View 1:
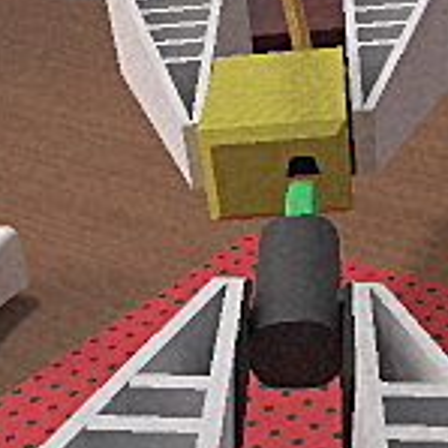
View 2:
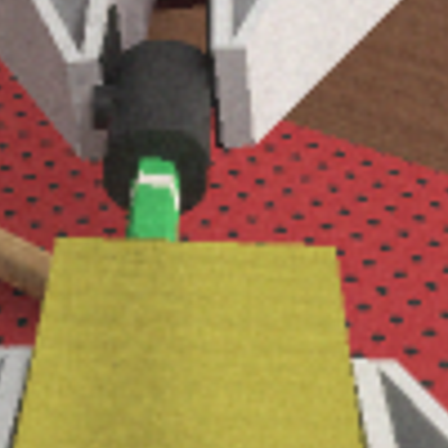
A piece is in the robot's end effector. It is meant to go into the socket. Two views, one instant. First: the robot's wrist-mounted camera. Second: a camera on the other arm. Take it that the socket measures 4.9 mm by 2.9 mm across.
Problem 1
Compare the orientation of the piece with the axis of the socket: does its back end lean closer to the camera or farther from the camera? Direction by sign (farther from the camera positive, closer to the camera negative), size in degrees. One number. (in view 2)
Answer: 0
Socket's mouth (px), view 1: (302, 166)
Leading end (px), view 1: (301, 190)
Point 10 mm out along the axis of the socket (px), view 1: (301, 200)
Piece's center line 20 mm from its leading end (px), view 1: (298, 270)
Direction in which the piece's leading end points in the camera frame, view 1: [0.01, -0.50, 0.87]
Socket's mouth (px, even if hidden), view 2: (144, 296)
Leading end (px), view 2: (149, 249)
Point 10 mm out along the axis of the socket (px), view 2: (150, 235)
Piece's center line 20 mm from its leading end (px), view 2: (158, 146)
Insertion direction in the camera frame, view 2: [-0.02, 0.50, -0.87]
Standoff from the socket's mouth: 7.4 mm
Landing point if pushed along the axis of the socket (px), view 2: (145, 295)
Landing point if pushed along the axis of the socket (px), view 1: (302, 165)
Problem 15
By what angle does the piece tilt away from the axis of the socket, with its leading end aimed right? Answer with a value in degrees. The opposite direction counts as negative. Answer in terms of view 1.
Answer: 0
